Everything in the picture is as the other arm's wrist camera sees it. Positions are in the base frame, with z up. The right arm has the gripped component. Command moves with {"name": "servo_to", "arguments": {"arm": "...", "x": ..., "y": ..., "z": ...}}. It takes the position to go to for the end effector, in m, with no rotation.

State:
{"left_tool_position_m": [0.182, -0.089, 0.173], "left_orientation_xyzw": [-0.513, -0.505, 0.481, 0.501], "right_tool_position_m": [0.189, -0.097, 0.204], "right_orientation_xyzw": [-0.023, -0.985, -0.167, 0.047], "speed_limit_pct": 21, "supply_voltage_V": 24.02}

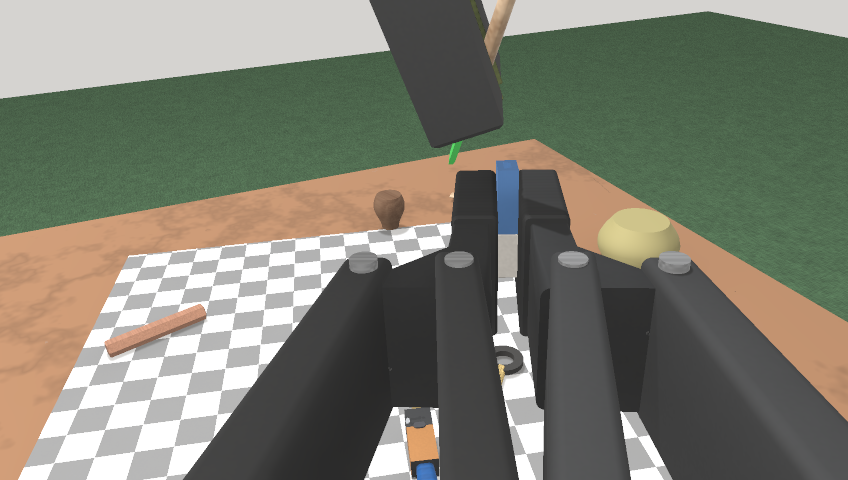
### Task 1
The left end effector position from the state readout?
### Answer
[0.182, -0.089, 0.173]
